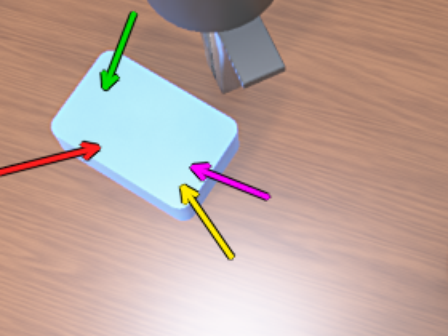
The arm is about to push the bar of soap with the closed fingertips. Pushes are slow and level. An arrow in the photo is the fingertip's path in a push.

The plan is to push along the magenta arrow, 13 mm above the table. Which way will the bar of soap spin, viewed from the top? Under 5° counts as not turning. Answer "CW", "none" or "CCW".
none
